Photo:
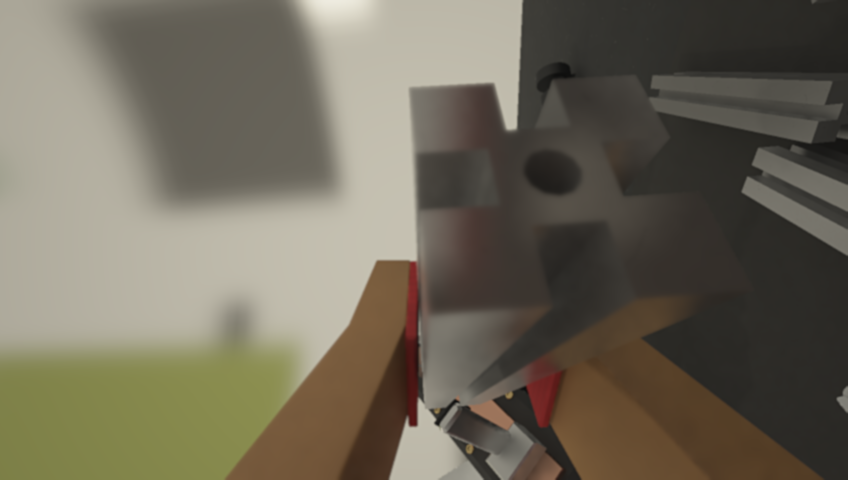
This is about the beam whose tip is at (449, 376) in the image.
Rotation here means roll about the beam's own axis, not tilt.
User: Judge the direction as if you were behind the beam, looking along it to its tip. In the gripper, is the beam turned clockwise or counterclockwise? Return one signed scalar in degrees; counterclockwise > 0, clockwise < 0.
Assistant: +5
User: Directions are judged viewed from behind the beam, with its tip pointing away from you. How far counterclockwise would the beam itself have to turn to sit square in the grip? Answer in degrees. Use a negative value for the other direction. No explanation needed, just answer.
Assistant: -5
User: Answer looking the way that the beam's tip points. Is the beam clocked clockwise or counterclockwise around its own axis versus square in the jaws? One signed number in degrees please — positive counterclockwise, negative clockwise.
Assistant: +5
